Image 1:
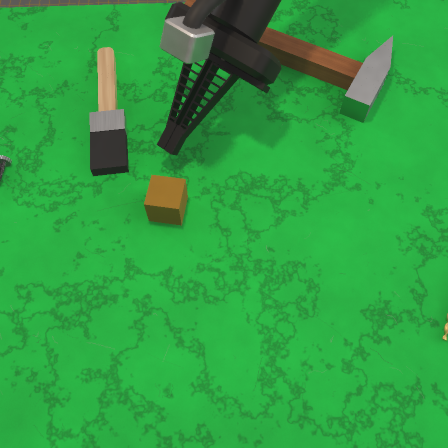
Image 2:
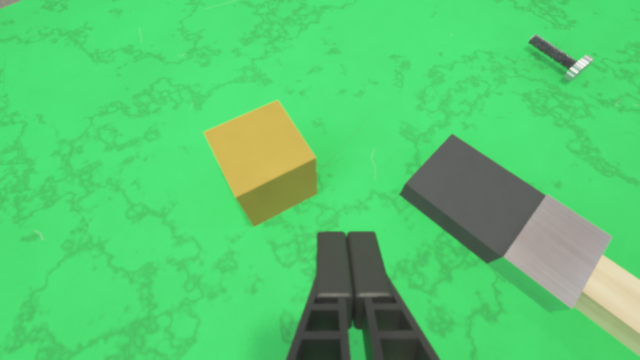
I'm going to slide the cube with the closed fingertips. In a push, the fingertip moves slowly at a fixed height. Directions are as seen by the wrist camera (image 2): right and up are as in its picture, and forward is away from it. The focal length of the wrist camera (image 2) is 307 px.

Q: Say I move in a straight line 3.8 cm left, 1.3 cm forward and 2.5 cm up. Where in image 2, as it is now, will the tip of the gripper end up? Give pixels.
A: (240, 173)

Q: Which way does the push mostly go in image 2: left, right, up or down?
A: left

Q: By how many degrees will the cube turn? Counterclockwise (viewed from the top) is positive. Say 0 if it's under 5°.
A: -33
